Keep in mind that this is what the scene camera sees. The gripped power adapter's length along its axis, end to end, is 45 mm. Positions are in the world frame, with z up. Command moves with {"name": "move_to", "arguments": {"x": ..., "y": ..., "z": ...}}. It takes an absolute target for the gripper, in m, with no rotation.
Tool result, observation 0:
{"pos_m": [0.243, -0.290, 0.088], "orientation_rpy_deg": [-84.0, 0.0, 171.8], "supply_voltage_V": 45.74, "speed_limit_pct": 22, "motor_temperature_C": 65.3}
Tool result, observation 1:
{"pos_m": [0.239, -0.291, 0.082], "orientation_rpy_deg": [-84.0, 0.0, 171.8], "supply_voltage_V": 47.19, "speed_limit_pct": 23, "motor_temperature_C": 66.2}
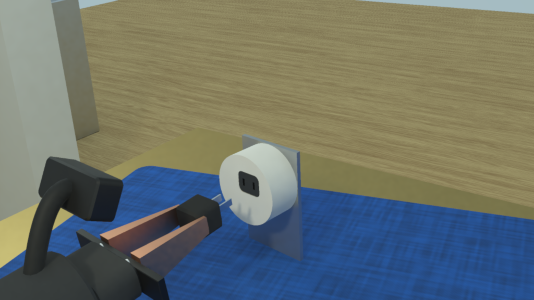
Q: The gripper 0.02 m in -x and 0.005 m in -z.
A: {"name": "move_to", "arguments": {"x": 0.219, "y": -0.291, "z": 0.077}}
